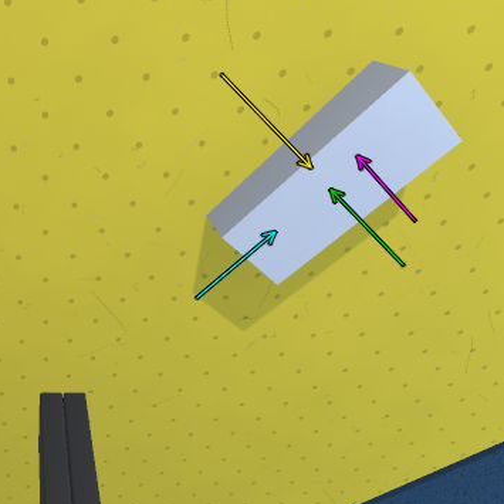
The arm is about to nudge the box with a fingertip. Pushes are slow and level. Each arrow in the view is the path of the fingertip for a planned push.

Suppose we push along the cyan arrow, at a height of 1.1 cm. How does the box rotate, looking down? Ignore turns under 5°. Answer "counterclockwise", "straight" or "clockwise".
straight
